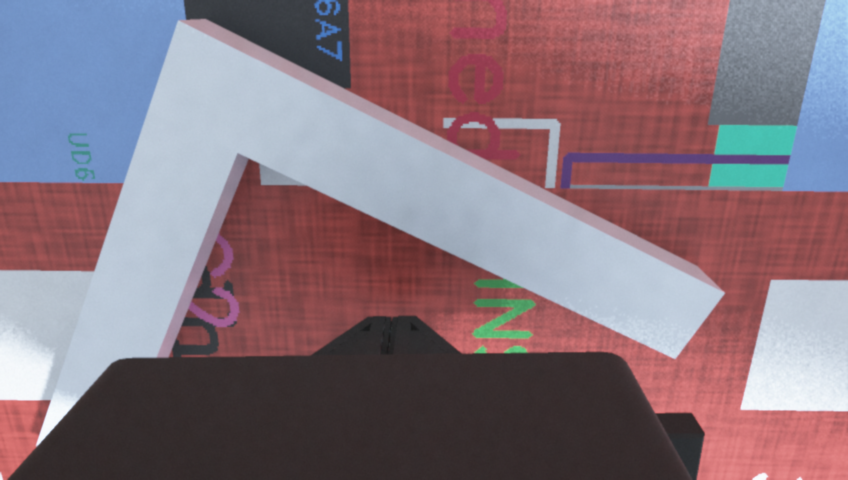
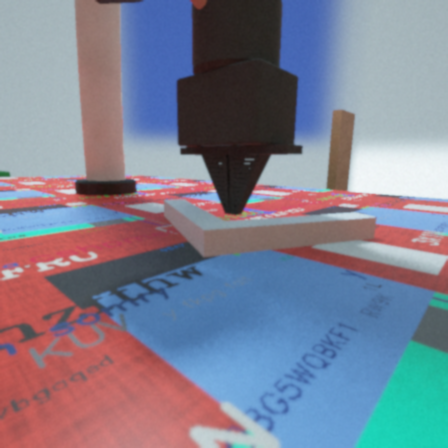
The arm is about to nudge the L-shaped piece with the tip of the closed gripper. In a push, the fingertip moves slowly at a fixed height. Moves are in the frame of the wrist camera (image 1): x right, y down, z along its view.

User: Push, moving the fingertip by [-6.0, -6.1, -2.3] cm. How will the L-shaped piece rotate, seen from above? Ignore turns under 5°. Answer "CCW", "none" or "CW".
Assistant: none

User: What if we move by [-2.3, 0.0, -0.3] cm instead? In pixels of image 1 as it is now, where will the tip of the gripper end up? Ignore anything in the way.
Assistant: [291, 331]

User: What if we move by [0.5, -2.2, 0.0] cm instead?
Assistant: [412, 236]

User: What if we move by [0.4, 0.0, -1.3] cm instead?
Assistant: [408, 339]

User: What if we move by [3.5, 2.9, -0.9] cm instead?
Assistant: [549, 465]
